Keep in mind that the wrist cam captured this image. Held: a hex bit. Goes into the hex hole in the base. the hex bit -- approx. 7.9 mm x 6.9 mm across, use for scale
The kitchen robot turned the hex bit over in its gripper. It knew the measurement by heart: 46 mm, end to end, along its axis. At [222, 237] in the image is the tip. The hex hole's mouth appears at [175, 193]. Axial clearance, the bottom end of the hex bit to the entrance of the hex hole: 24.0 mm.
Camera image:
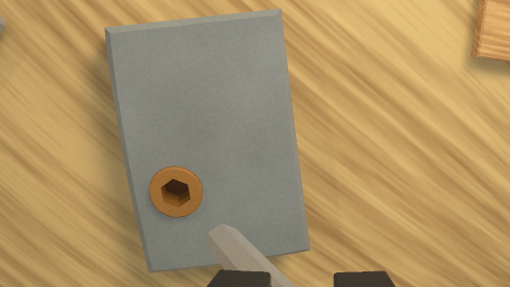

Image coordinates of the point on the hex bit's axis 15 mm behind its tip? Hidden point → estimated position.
[245, 264]
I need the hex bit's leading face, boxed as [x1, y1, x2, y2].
[209, 225, 234, 250]
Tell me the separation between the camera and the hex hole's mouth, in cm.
13.8 cm
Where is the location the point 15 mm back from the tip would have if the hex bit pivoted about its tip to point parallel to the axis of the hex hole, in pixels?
[225, 268]
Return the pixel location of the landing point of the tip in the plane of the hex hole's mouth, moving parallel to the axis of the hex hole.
[218, 201]
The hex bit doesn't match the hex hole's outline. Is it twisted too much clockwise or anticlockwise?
clockwise
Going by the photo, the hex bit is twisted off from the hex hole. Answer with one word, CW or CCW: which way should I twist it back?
CCW
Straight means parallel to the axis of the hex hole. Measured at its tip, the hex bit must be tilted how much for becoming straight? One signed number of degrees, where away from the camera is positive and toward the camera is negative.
-3°
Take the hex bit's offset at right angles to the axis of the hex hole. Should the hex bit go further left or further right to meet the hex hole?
left
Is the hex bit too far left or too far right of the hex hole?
right
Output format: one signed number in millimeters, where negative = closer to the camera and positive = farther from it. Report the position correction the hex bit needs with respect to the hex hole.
-1.7
